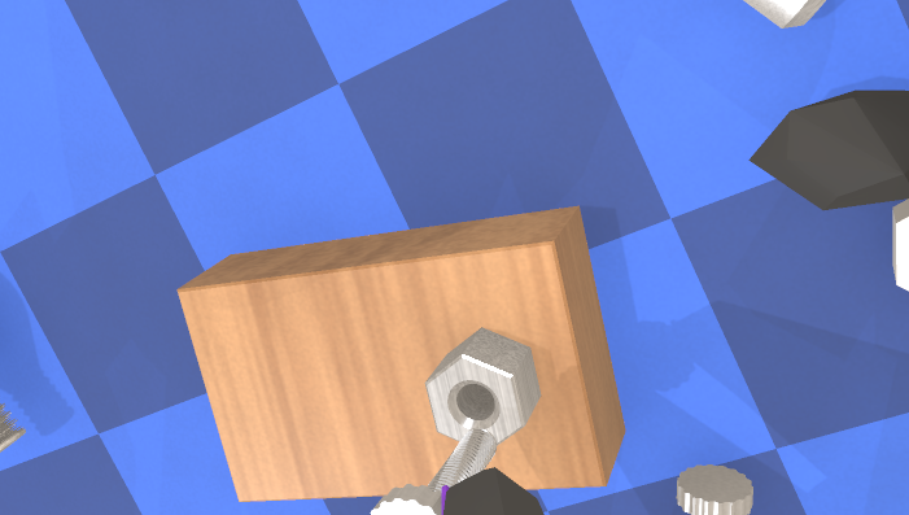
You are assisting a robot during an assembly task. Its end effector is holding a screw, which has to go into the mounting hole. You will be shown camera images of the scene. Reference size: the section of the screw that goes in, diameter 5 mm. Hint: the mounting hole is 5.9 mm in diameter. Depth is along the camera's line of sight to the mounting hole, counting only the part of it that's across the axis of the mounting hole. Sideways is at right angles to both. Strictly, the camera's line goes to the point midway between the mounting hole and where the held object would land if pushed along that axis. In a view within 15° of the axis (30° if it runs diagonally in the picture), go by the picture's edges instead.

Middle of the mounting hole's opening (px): (473, 405)
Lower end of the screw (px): (480, 443)
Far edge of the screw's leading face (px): (473, 455)
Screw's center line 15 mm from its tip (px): (444, 495)
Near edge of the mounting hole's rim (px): (482, 390)
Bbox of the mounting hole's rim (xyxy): [454, 386, 492, 423]
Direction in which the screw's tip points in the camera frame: [0.35, -0.25, 0.90]
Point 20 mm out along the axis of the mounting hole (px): (429, 473)
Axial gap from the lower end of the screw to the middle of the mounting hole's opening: 7.4 mm
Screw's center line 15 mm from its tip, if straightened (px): (448, 498)
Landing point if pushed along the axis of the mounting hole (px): (495, 419)

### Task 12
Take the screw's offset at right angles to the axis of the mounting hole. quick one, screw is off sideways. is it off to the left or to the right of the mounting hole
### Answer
to the right

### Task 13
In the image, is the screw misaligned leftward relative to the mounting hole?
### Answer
No

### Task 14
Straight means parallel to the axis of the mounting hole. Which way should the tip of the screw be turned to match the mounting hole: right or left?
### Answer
Left

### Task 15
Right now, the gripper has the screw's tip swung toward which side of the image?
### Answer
Right
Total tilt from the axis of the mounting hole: 2°
